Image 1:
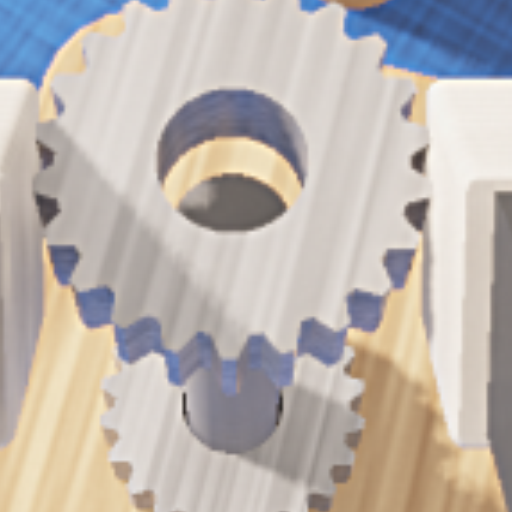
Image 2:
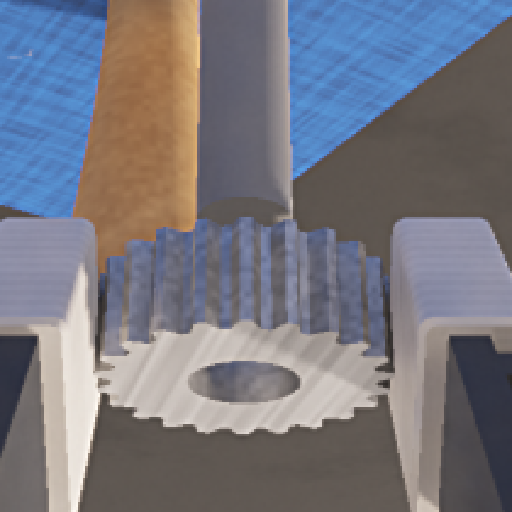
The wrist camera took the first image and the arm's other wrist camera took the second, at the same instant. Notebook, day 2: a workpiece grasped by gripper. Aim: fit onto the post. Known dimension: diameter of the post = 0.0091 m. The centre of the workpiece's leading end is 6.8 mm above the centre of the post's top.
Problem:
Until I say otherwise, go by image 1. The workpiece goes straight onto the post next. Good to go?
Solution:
Yes. It's lined up and straight, so guide it straight on.
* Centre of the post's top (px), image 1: (232, 232)
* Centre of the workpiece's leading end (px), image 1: (232, 205)
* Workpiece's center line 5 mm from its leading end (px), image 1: (232, 181)
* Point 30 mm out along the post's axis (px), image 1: (232, 73)
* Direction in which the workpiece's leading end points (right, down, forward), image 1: [0.00, 0.40, 0.92]
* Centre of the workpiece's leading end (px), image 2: (244, 285)
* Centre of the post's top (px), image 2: (244, 220)
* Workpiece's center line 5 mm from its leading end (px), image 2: (244, 336)
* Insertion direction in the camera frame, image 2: [0.00, -0.84, 0.54]
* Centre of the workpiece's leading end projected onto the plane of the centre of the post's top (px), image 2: (244, 219)
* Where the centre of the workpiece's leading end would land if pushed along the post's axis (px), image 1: (232, 235)
